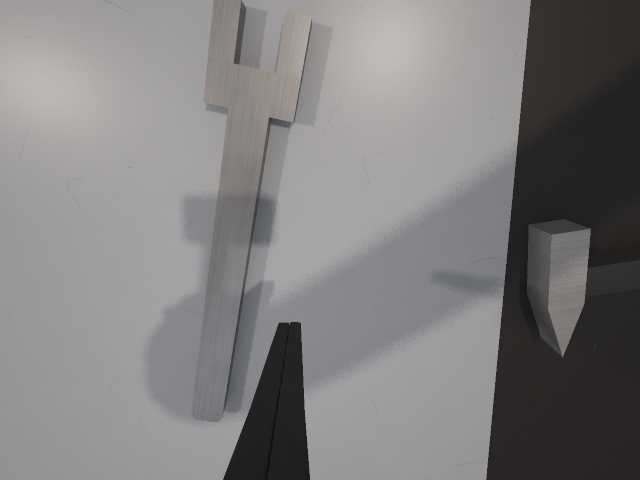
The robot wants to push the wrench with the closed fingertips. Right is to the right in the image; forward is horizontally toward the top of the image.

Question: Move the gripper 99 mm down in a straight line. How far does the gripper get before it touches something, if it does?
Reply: About 95 mm
